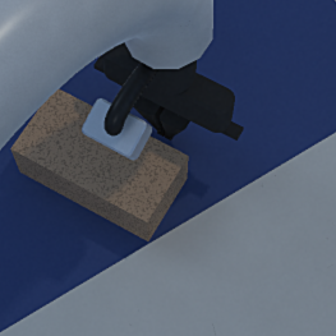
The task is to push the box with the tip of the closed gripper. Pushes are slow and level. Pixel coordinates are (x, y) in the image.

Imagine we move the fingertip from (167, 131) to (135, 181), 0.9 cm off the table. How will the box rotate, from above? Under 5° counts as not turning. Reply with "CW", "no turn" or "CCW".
CW
